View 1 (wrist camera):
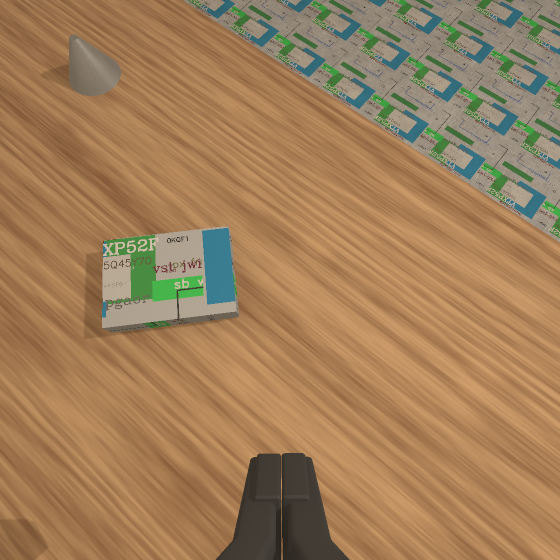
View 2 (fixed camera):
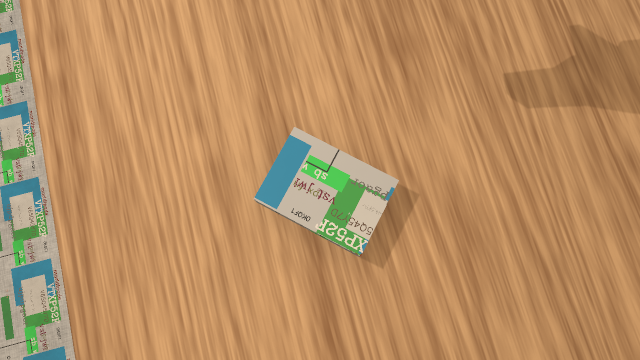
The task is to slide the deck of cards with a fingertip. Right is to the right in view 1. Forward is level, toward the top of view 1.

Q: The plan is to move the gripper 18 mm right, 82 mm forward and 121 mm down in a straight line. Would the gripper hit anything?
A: No.
